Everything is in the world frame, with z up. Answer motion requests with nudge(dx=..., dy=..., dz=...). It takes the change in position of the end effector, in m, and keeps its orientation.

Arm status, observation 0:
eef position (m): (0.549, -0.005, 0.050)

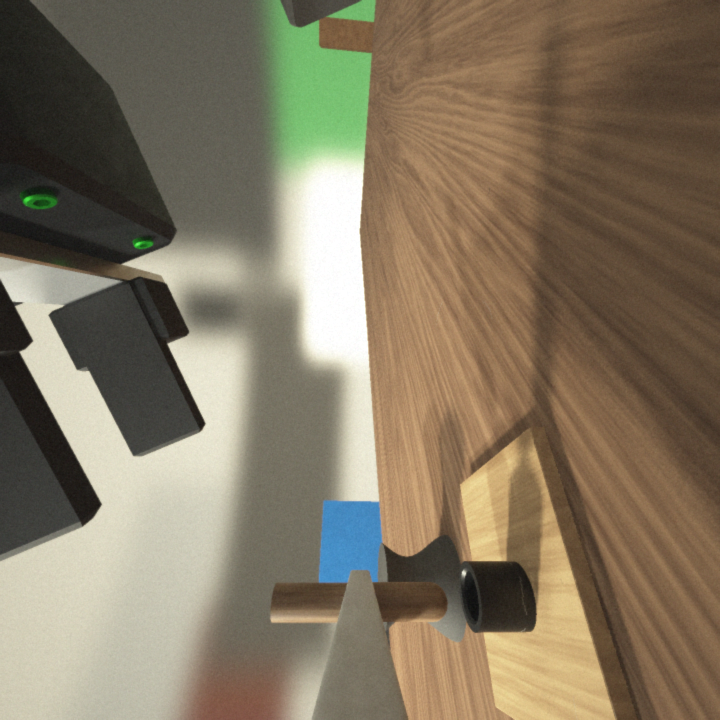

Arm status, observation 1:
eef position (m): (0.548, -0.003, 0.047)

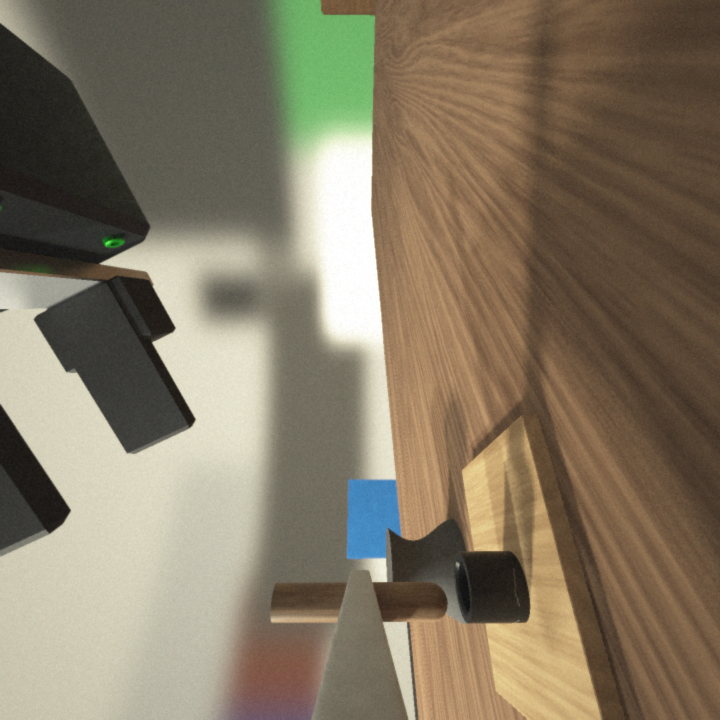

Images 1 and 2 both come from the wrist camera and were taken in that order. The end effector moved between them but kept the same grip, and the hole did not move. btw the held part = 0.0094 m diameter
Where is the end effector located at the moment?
(0.548, -0.003, 0.047)
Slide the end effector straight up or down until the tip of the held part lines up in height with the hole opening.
nudge(dx=0.000, dy=0.000, dz=-0.004)
